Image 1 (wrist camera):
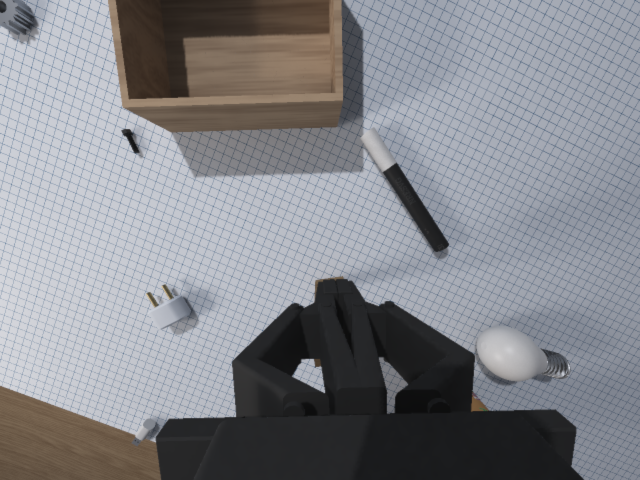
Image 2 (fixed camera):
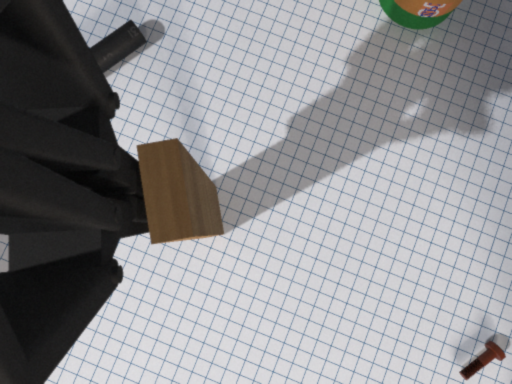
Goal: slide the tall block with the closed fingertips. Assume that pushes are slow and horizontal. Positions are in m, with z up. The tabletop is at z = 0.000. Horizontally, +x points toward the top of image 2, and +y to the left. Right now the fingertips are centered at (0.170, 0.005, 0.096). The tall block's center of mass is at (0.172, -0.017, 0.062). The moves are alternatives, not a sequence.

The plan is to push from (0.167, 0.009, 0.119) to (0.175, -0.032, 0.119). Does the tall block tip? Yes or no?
Yes

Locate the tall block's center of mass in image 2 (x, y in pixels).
(195, 205)

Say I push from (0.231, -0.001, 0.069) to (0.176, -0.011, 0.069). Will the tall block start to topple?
Yes
